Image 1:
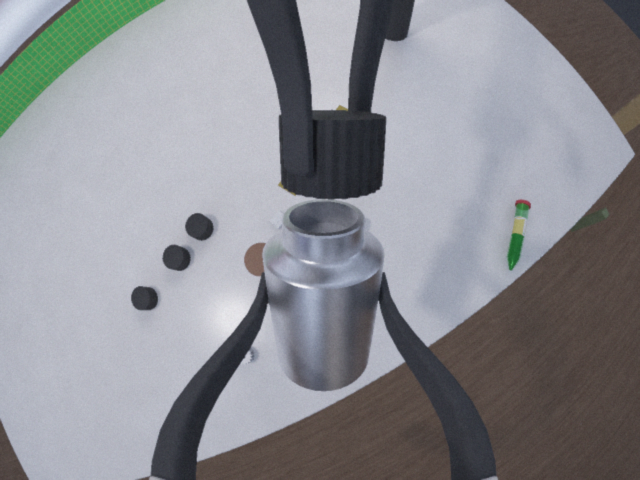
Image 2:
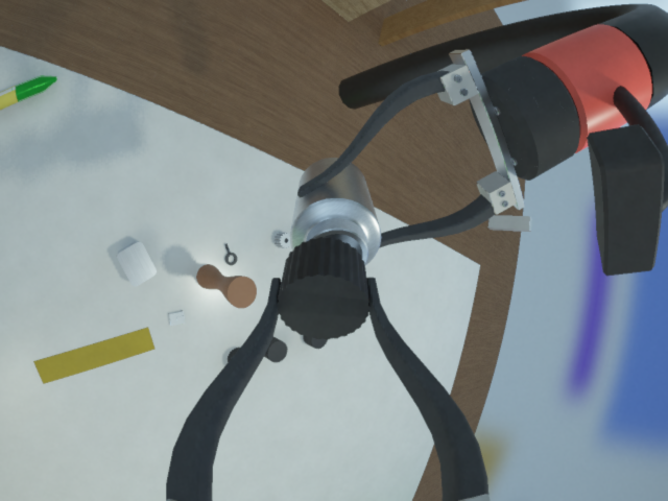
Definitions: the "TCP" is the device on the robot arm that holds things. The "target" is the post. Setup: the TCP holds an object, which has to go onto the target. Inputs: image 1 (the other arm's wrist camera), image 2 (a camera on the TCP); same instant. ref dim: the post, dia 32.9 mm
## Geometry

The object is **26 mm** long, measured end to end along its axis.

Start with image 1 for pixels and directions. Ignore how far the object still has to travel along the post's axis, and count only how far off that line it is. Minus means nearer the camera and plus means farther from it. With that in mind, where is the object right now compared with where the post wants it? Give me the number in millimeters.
+5 mm
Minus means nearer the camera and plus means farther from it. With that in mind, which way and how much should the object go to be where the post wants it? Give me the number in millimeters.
-5 mm
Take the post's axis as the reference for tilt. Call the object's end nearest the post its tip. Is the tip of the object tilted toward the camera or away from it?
toward
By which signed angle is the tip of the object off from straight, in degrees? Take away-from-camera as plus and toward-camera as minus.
-2.5°
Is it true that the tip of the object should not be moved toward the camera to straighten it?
Yes
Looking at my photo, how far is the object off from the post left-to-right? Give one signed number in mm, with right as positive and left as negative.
+3 mm
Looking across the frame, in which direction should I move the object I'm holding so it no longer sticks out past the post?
To the left.
